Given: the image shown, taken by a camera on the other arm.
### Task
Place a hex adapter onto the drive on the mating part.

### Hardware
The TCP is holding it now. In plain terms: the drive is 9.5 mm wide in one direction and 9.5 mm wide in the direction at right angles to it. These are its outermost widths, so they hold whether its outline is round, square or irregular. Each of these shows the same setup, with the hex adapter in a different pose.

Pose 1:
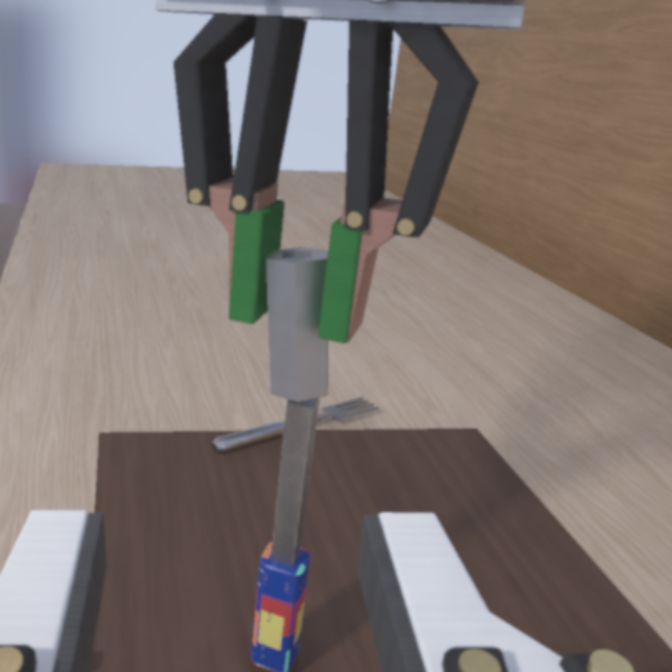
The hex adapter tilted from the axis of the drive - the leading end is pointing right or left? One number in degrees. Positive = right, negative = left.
+7
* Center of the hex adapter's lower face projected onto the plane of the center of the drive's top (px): [298, 398]
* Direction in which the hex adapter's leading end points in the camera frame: [0.05, 0.94, 0.33]

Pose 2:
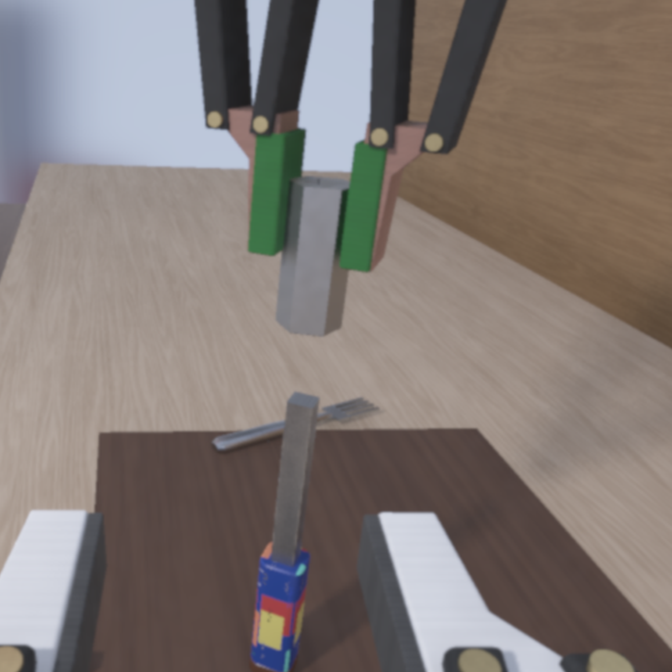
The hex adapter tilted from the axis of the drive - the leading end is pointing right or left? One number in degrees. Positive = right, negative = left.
0
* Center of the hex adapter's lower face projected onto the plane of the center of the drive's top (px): [300, 397]
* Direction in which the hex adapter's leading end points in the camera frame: [-0.06, 0.92, 0.38]

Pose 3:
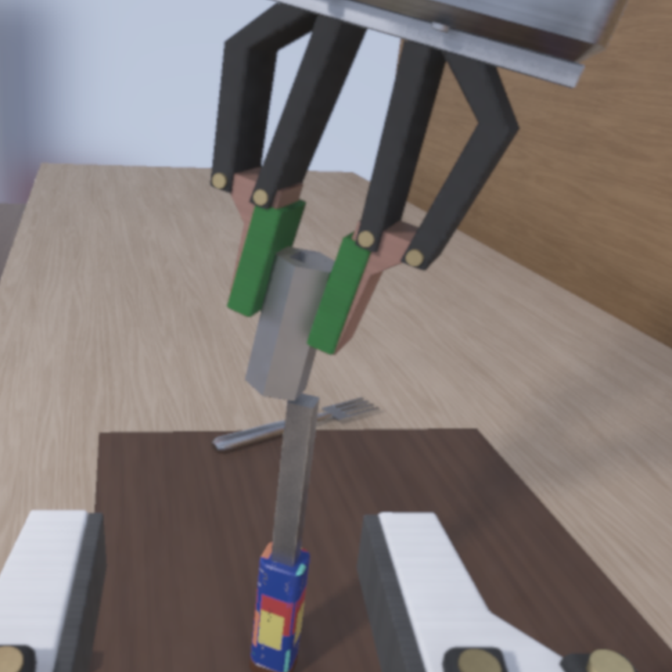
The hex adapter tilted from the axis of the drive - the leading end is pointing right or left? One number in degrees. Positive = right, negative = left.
-8
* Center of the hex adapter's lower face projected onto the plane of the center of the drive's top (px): [274, 392]
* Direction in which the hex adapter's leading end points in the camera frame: [-0.19, 0.89, 0.42]
